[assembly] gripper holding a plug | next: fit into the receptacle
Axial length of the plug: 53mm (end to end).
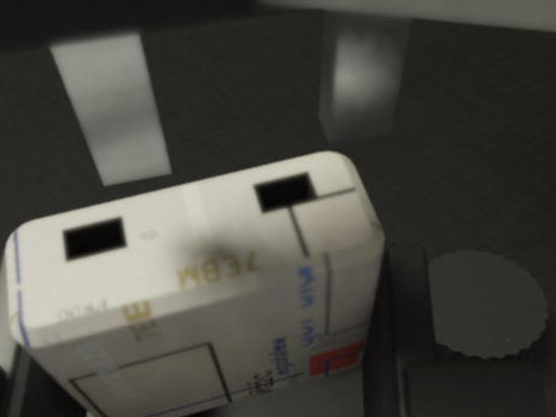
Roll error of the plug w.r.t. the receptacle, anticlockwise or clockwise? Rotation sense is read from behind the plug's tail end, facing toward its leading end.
Clockwise
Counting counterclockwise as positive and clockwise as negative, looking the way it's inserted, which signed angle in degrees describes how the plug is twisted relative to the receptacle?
-2°
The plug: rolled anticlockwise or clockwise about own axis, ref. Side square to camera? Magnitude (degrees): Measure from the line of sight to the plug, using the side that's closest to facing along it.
9 degrees anticlockwise
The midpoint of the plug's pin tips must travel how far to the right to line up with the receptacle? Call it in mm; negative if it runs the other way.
-7.3
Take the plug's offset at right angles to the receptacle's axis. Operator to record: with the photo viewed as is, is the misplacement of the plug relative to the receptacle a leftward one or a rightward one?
Rightward
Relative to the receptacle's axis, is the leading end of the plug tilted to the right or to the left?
Left
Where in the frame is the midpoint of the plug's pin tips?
(248, 147)
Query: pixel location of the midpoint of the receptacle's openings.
(191, 215)
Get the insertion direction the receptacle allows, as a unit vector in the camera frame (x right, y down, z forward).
[0.02, 0.50, 0.87]
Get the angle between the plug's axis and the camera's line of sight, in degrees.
45
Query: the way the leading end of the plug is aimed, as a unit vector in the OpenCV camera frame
[-0.01, 0.52, 0.85]
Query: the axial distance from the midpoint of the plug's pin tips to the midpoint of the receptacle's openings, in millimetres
9.9
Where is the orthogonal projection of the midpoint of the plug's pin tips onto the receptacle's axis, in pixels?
(174, 154)
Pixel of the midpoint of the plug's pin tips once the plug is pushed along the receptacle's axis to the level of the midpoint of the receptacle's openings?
(256, 208)
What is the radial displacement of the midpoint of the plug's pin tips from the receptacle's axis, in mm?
7.3
